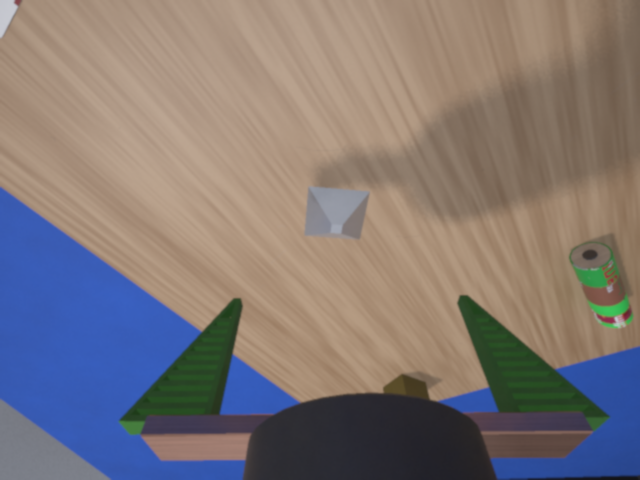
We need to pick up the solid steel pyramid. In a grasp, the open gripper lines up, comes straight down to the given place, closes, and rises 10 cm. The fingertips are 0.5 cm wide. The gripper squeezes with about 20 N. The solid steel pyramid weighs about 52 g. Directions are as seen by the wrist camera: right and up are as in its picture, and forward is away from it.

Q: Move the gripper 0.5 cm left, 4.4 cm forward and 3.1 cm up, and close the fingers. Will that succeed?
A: No.

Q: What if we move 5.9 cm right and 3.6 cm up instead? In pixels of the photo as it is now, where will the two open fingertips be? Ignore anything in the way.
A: (379, 218) and (597, 215)

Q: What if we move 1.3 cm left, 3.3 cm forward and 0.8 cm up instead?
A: (232, 274) and (408, 271)
